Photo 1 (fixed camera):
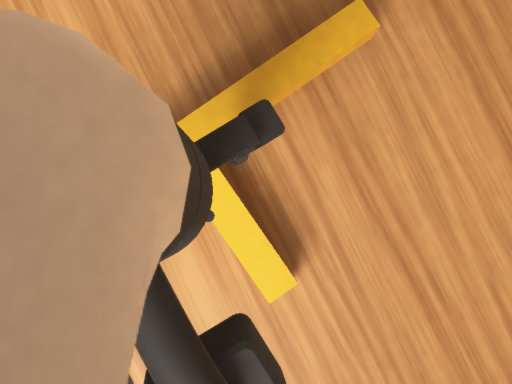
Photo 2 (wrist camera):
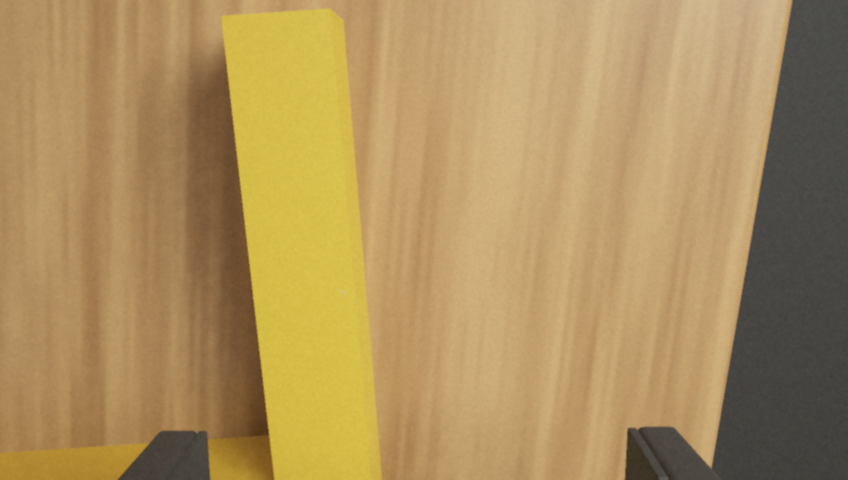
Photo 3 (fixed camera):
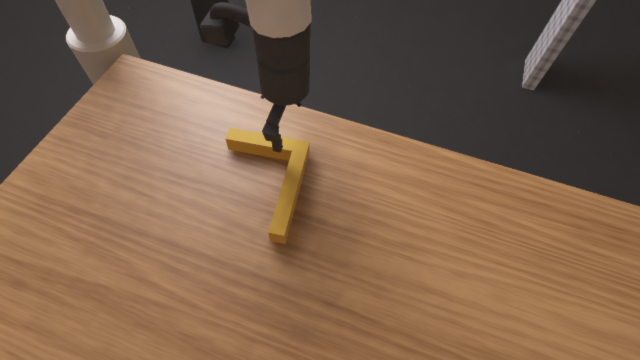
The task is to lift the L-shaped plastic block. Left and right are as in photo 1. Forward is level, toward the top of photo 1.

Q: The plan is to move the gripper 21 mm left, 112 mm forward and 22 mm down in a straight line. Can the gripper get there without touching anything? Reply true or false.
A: true
